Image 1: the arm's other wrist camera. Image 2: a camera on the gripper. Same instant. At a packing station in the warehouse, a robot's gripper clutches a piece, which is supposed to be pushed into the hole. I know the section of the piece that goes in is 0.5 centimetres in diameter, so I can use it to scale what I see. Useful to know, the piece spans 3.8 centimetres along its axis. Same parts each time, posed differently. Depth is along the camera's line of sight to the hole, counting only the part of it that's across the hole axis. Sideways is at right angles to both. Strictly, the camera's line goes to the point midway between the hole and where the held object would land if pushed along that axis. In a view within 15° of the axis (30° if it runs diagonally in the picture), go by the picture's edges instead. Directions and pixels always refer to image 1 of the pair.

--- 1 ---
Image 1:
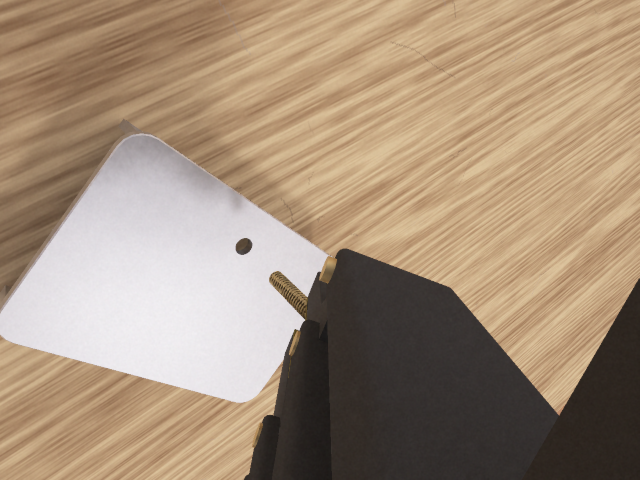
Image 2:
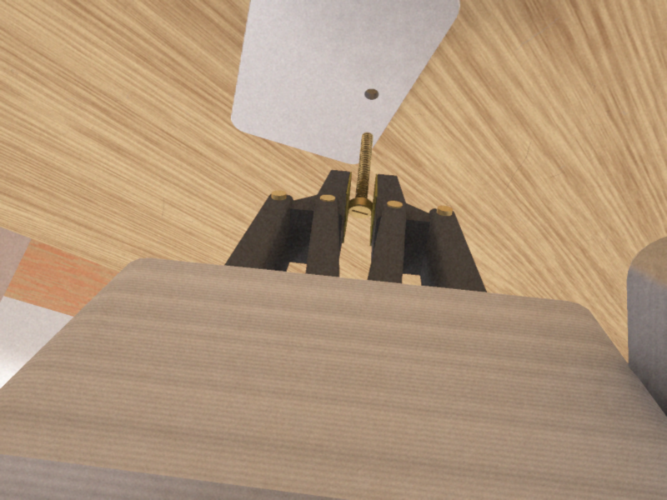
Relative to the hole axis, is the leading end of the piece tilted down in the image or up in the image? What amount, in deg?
0 degrees

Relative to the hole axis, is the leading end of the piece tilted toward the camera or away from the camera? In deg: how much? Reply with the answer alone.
0 degrees
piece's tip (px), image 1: (275, 277)
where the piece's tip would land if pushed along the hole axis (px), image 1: (244, 246)
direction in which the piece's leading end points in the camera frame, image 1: [-0.53, -0.39, 0.75]
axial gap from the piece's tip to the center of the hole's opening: 24 mm

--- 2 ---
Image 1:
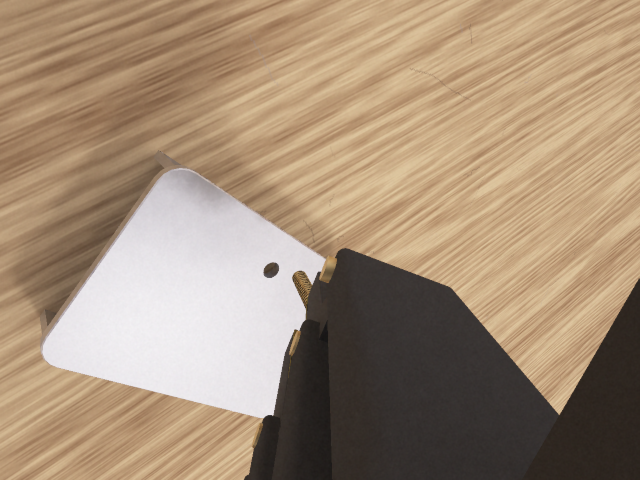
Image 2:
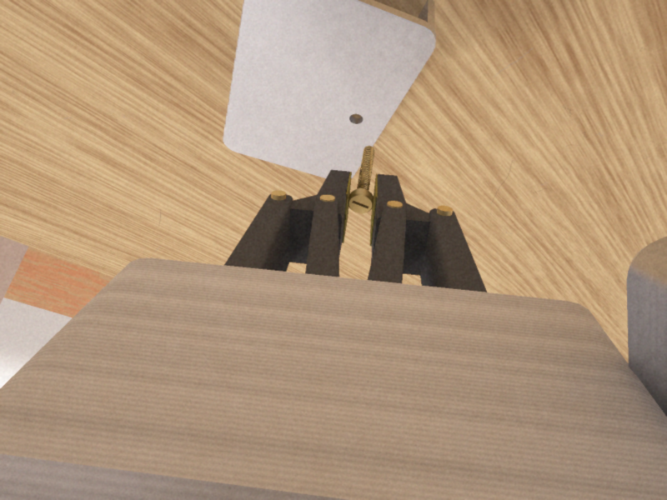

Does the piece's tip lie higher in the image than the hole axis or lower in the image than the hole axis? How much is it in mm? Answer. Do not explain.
higher, 5 mm

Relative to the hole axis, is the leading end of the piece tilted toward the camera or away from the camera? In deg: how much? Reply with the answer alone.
away, 15 degrees
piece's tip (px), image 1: (299, 277)
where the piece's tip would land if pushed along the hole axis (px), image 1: (270, 250)
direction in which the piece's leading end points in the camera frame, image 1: [-0.26, -0.36, 0.90]
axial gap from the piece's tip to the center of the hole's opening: 20 mm

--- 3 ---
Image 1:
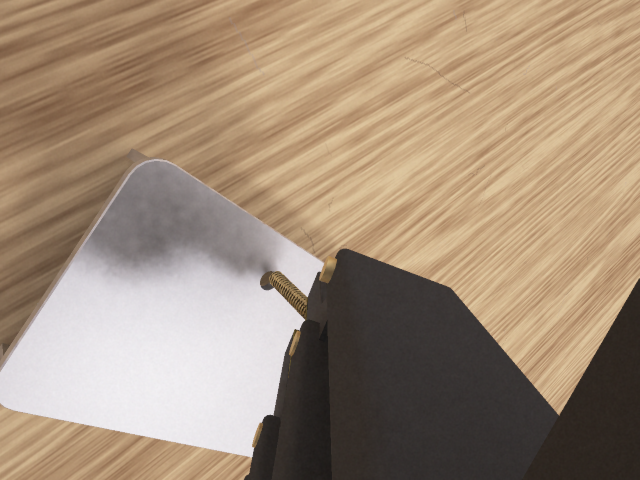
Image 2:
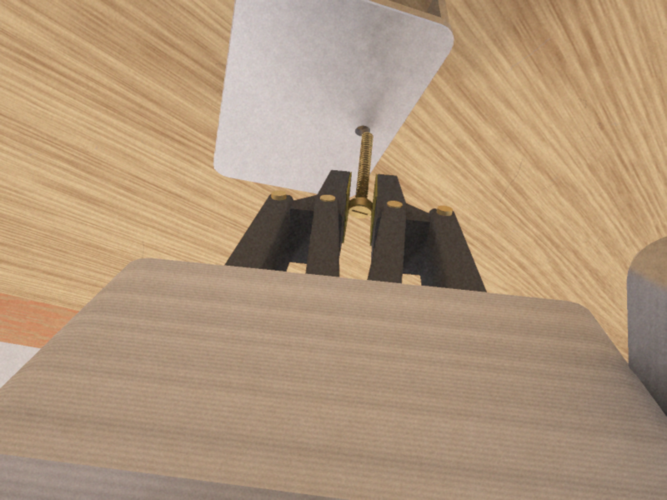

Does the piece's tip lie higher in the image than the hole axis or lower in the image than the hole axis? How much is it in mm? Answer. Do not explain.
higher, 2 mm

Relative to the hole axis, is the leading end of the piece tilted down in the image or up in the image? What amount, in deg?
up, 6 degrees
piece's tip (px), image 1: (275, 277)
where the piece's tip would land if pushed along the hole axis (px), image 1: (271, 275)
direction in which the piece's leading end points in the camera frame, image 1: [-0.53, -0.39, 0.75]
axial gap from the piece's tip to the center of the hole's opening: 2 mm

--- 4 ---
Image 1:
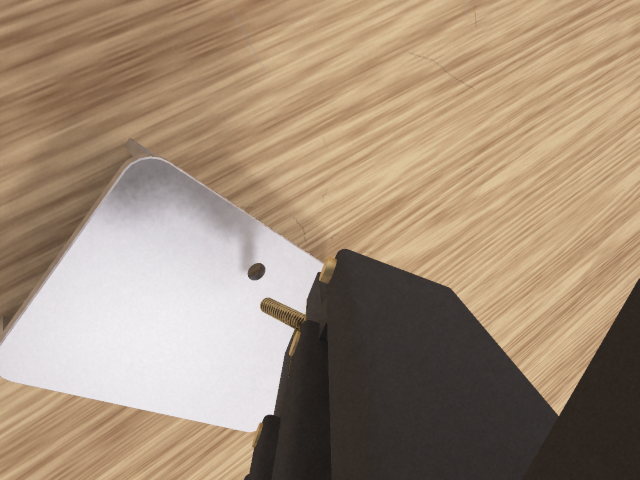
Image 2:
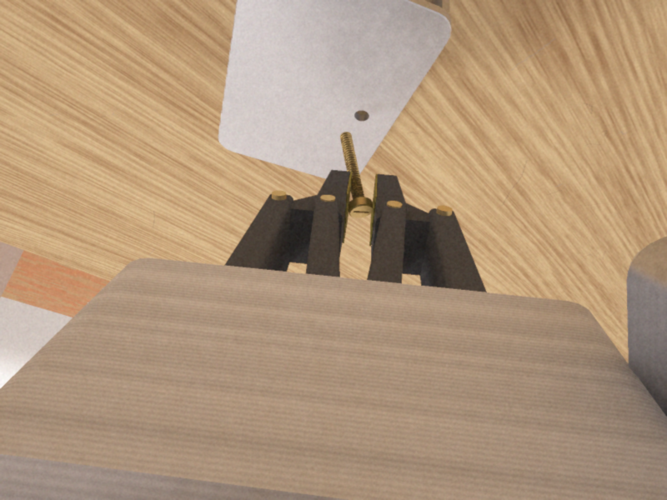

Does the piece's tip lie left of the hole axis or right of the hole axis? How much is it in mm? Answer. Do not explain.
left, 5 mm

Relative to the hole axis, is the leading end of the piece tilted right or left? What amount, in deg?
left, 13 degrees

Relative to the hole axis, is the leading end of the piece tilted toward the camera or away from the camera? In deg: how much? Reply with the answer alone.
away, 8 degrees
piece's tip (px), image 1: (266, 304)
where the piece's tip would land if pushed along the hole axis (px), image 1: (250, 287)
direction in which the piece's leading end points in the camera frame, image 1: [-0.61, -0.15, 0.78]
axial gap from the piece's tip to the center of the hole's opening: 12 mm

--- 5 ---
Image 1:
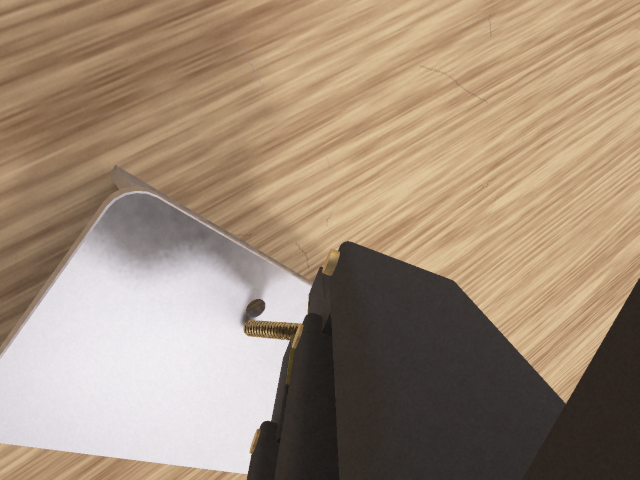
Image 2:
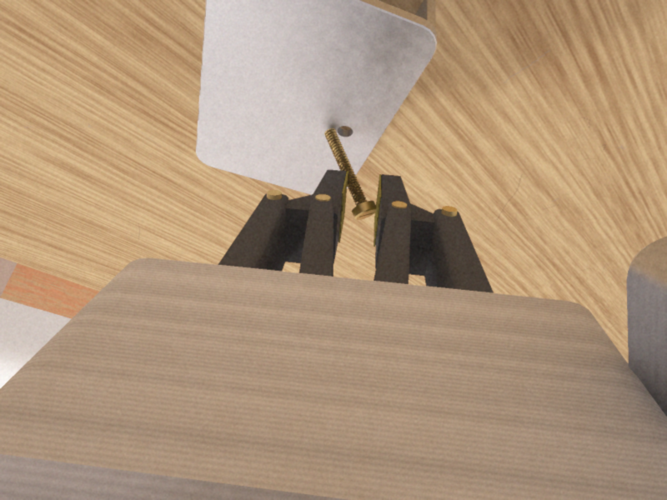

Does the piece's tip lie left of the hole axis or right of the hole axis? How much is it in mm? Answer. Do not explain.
left, 5 mm

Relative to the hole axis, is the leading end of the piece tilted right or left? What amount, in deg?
left, 31 degrees

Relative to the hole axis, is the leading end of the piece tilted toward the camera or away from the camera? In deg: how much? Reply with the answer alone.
away, 8 degrees
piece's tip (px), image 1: (249, 328)
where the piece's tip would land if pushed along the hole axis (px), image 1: (247, 325)
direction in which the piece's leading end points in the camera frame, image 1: [-0.79, 0.06, 0.60]
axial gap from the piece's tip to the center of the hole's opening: 1 mm
